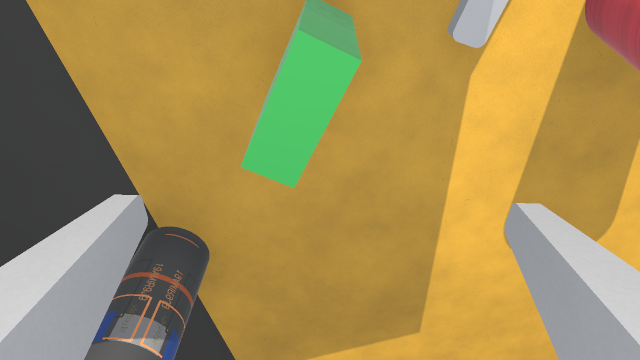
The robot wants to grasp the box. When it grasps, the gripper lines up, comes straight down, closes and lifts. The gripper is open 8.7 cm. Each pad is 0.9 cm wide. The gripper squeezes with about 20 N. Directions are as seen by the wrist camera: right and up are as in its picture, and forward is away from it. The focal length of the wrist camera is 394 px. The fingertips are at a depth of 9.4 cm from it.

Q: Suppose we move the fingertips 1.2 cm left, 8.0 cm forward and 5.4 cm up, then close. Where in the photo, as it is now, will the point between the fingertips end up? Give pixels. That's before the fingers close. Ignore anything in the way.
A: (296, 75)

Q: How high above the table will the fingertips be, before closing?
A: 5.9 cm

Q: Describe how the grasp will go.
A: It's held firmly, and lifts cleanly.
